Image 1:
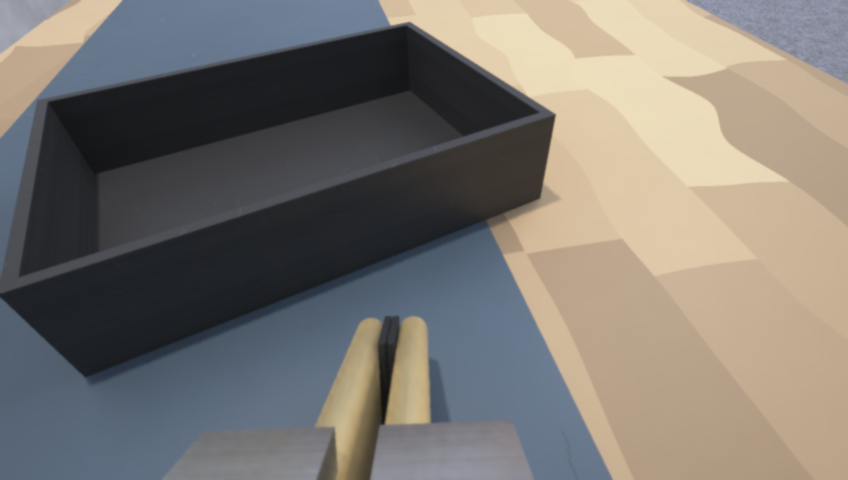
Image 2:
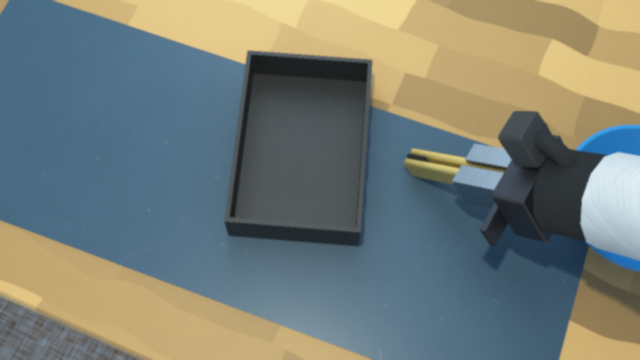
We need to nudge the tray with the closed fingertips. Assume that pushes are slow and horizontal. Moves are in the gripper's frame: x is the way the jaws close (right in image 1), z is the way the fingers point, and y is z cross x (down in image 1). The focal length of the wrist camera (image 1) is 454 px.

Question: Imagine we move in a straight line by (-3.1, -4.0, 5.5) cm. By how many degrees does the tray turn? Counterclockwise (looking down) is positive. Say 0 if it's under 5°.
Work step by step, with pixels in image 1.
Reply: The push goes from (393, 353) to (317, 206).
In image 1, it goes mostly up.
The center of mass is at (296, 163). Projected to the push's height, it's at (297, 169).
The push's line passes through the center of mass.
Pushing up, through the center of mass, slides it with almost no turn.
Answer: 0
